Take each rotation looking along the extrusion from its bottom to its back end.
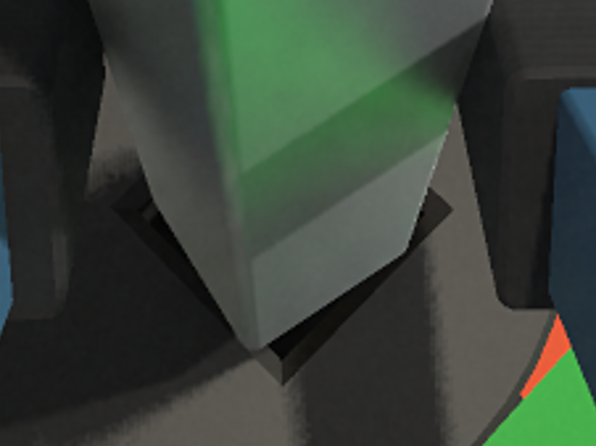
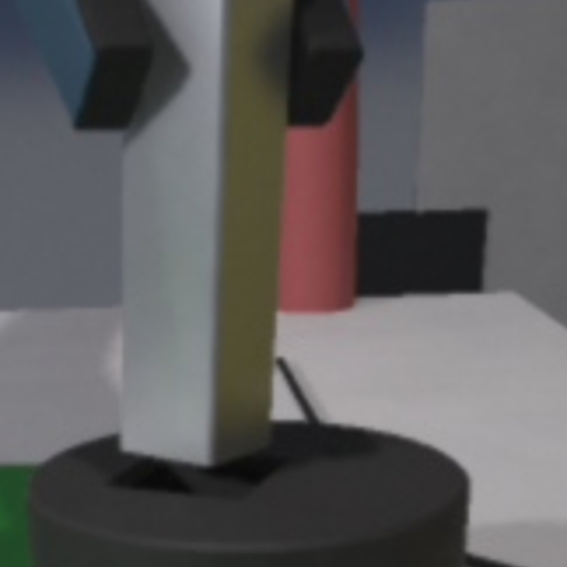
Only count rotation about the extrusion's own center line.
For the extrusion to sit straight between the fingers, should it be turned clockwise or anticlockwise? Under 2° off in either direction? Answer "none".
anticlockwise
